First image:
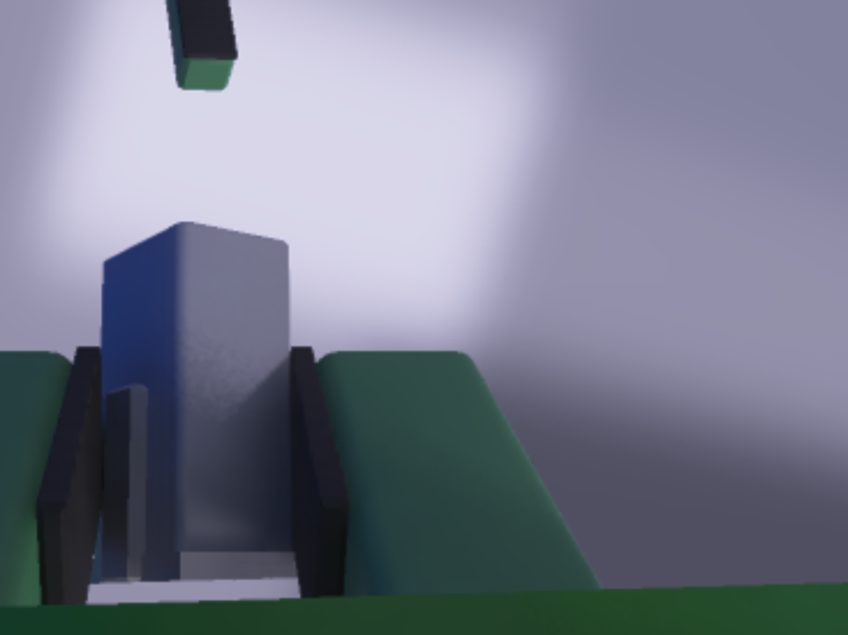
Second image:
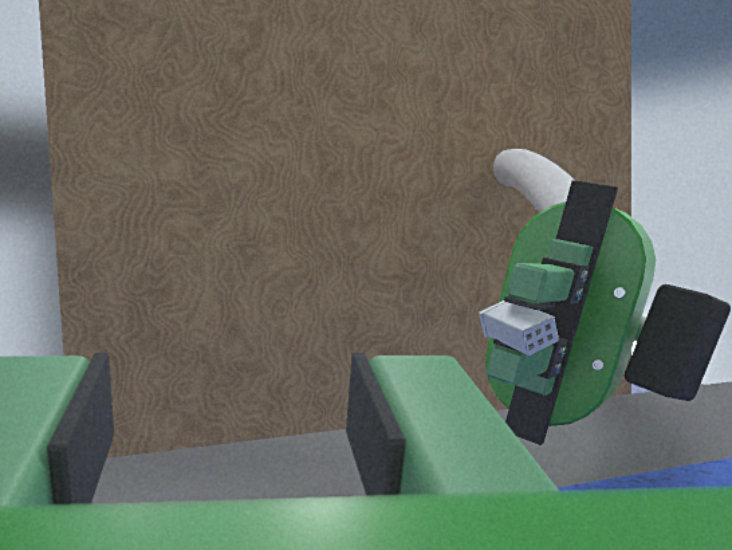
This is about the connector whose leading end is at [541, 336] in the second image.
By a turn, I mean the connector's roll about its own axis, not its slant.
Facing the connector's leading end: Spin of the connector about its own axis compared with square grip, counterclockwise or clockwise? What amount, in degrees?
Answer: Counterclockwise, 31 degrees

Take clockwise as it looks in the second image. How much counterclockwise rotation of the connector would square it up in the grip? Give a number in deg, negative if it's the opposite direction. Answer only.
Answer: -31

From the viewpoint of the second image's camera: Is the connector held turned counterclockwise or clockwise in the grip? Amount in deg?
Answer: Counterclockwise, 31 degrees

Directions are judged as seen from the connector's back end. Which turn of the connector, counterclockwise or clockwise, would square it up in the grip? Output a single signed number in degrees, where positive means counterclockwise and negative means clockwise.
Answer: 31
